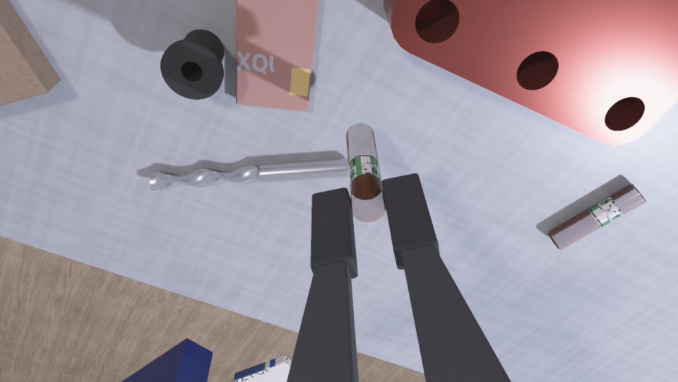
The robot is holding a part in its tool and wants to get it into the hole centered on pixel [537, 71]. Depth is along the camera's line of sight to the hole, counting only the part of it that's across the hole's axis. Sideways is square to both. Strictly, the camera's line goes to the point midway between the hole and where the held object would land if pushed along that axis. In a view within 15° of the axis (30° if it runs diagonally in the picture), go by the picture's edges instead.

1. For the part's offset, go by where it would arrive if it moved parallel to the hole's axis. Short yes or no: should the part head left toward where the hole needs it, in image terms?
No

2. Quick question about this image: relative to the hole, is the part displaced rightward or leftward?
It's displaced leftward.
